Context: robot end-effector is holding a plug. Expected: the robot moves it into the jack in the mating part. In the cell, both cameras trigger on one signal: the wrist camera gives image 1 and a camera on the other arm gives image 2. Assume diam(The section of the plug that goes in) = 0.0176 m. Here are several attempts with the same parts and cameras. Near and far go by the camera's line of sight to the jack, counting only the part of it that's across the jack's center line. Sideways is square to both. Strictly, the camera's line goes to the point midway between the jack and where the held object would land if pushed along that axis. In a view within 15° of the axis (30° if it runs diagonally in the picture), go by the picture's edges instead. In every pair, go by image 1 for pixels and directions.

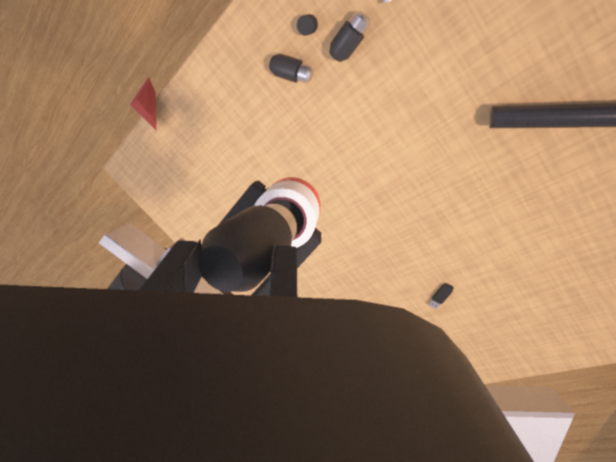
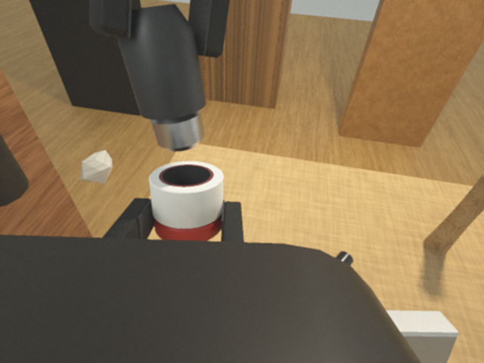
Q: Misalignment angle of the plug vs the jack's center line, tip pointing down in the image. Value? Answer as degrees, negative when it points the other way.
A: 0.5
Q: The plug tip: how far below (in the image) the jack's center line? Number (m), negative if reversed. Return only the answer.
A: -0.0025
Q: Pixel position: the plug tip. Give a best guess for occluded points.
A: (278, 223)
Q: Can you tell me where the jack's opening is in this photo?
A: (283, 219)

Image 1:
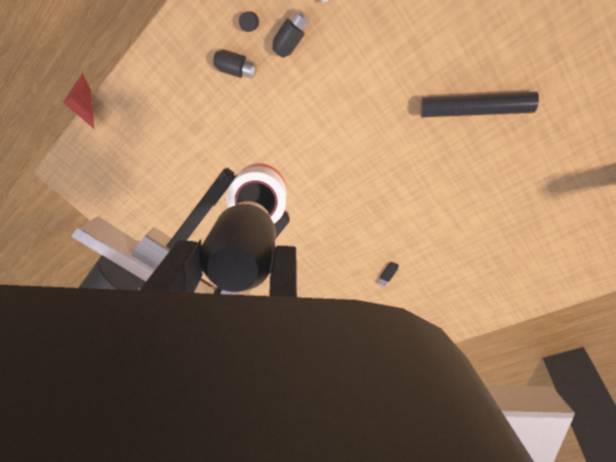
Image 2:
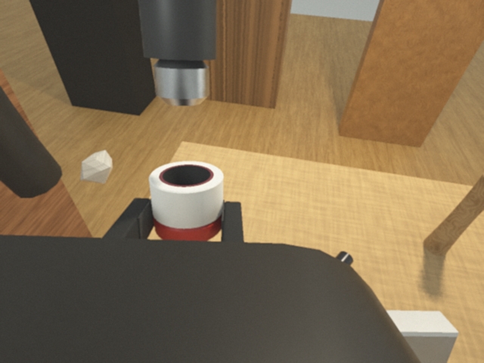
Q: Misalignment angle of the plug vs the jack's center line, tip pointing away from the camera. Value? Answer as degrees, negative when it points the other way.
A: 0.0
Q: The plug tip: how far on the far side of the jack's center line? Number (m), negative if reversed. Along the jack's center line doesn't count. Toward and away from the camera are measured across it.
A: 0.0000
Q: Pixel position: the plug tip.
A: (249, 220)
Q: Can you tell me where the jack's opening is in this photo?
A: (256, 201)

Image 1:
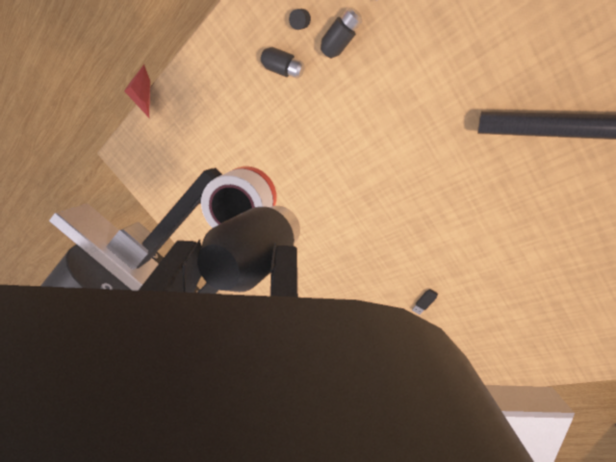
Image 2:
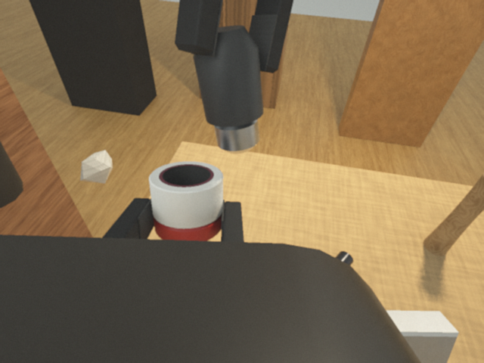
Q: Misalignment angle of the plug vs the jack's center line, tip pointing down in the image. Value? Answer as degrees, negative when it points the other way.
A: 1.0
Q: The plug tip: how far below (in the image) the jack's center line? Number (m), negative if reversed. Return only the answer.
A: 0.0038
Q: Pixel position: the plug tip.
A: (282, 225)
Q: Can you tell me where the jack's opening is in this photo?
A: (231, 208)

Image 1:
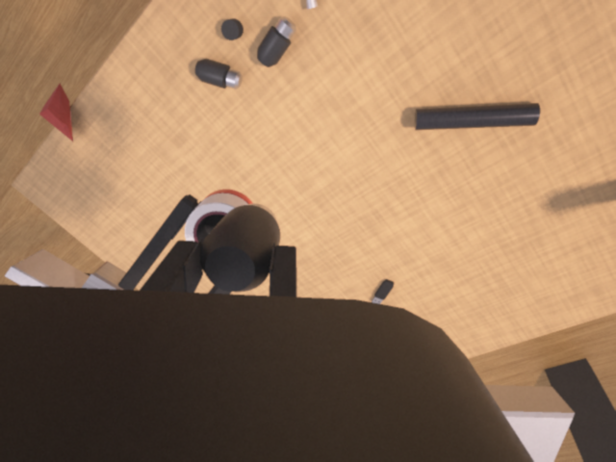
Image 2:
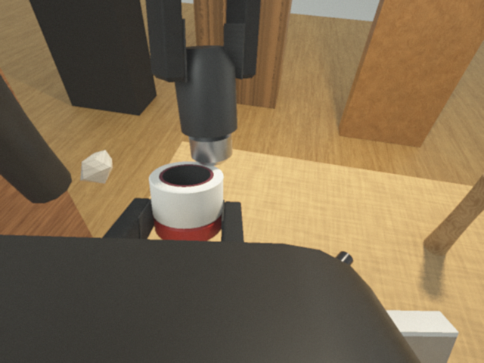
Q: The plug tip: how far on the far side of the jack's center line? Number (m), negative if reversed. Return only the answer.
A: -0.0117
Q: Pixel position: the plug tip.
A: (256, 222)
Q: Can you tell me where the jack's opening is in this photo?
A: (218, 235)
